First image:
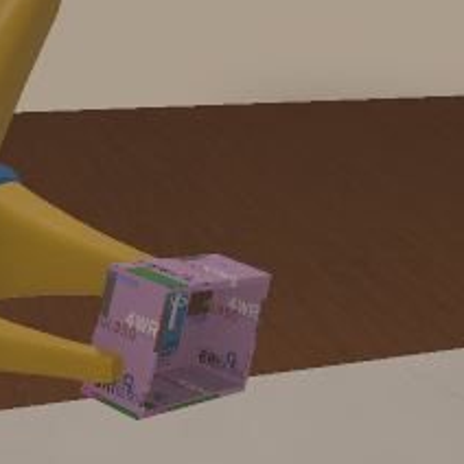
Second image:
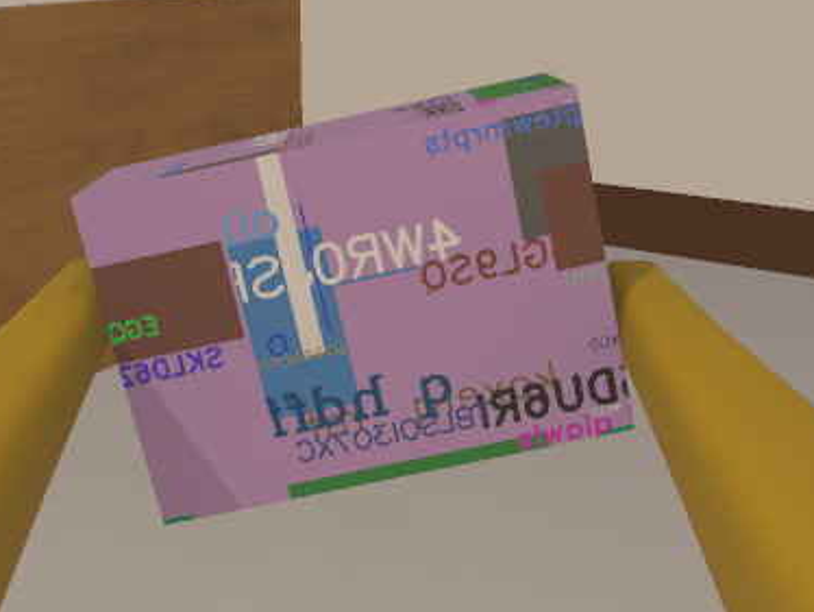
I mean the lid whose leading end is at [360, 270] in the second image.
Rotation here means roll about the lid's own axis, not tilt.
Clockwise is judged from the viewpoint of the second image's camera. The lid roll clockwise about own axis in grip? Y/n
No

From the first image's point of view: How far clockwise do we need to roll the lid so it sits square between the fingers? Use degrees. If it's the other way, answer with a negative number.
-12

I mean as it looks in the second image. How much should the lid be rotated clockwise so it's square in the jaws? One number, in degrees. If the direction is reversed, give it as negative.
12
